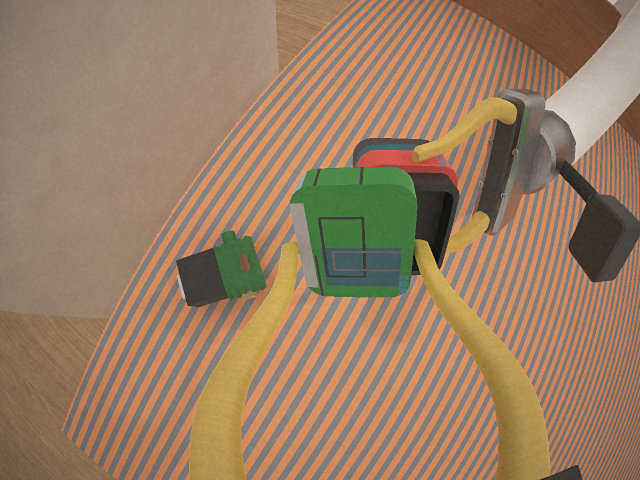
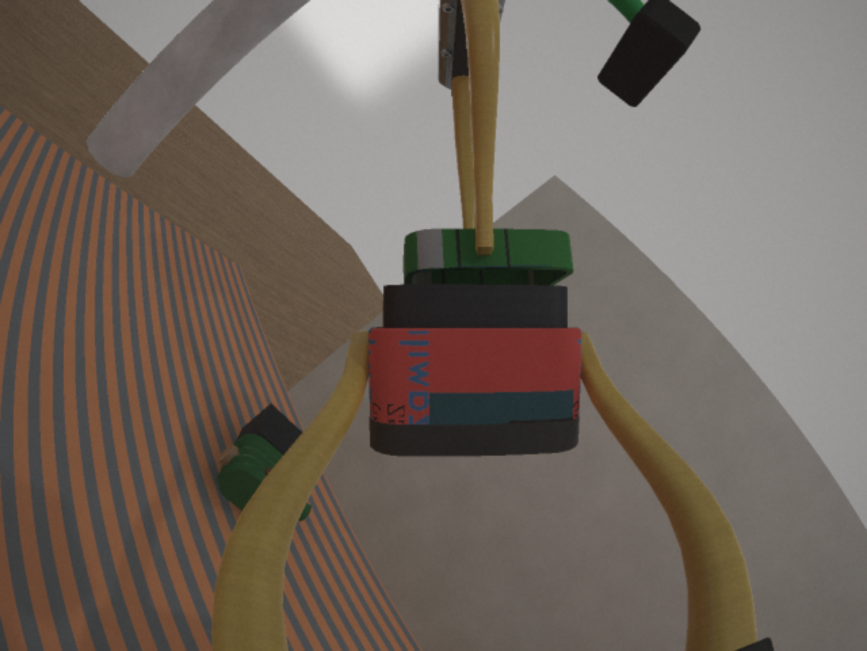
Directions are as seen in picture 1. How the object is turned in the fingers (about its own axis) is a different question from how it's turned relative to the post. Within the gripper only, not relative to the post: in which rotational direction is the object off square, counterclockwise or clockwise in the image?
Counterclockwise
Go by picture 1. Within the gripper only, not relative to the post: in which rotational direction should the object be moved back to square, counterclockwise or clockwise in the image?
Clockwise
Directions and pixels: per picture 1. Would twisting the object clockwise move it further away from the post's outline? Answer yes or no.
No
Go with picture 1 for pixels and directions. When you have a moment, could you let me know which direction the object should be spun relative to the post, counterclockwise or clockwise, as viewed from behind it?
Clockwise
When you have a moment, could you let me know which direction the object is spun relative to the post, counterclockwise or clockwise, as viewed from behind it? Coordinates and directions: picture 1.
Counterclockwise
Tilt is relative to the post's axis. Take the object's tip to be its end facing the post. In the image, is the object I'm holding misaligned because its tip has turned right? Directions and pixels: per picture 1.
Yes
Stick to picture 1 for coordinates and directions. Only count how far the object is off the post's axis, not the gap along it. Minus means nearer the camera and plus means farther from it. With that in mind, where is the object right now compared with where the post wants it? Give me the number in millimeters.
-14.0 mm
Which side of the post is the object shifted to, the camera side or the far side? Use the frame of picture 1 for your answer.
The camera side, 14.0 mm.
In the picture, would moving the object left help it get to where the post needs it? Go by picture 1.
No
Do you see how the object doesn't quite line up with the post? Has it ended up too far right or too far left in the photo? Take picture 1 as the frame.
It's ended up too far left.
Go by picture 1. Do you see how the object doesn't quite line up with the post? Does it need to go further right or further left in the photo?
It needs to go further right.
